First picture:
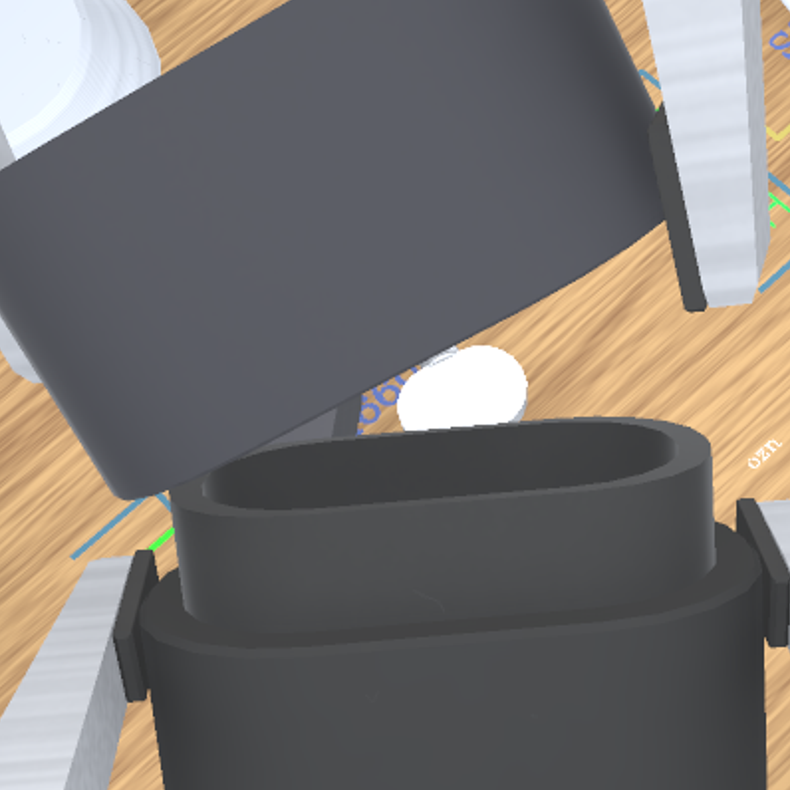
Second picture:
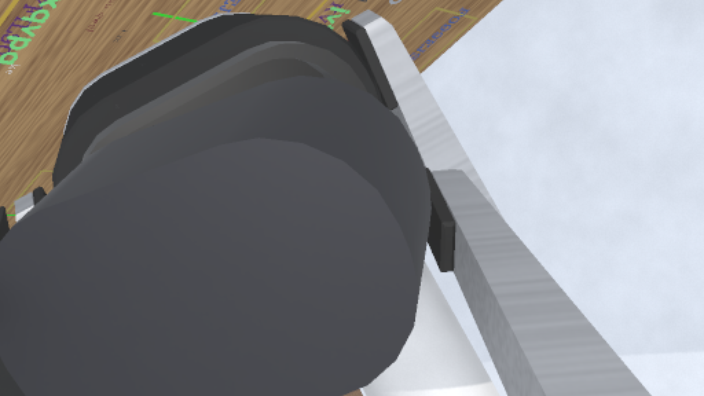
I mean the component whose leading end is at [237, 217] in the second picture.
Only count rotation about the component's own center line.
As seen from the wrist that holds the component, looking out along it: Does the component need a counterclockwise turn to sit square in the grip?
No
